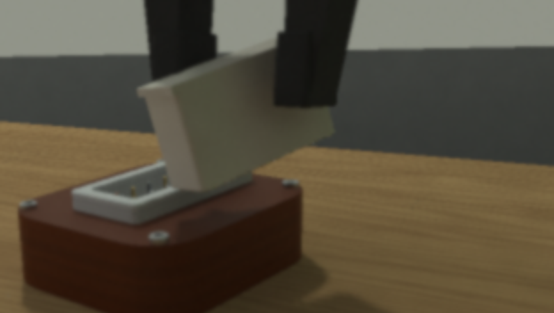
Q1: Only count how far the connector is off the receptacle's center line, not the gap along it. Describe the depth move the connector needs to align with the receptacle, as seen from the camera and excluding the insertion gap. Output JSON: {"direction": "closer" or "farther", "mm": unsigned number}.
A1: {"direction": "farther", "mm": 12.6}

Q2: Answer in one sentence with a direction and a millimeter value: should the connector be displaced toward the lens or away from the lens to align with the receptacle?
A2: It should be displaced 12.6 mm away from the lens.

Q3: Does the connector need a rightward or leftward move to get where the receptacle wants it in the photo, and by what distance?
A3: Leftward, 21.3 mm

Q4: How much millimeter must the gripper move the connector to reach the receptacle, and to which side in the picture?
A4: 21.3 mm to the left

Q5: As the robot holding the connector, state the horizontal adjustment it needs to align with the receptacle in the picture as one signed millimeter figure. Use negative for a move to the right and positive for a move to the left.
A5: +21.3 mm

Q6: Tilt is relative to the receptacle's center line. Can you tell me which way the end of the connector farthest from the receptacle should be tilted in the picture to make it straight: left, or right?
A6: Right

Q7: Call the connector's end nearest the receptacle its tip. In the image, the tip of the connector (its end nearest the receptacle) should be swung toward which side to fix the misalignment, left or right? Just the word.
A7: left
